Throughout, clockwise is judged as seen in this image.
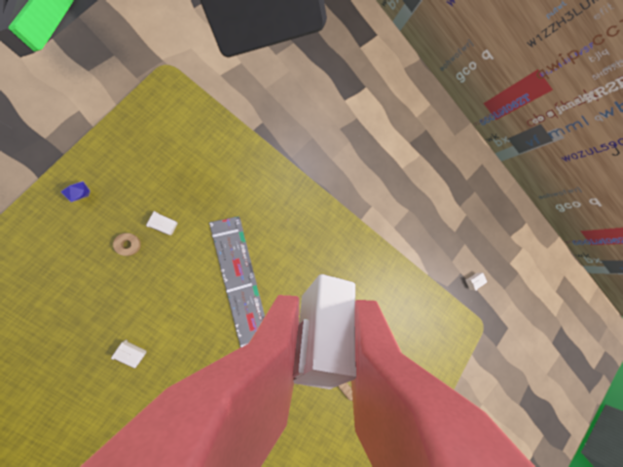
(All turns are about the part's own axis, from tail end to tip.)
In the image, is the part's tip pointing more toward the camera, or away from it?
Away
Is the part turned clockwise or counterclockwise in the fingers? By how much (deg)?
22 degrees clockwise
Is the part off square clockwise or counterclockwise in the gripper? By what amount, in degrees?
22 degrees clockwise
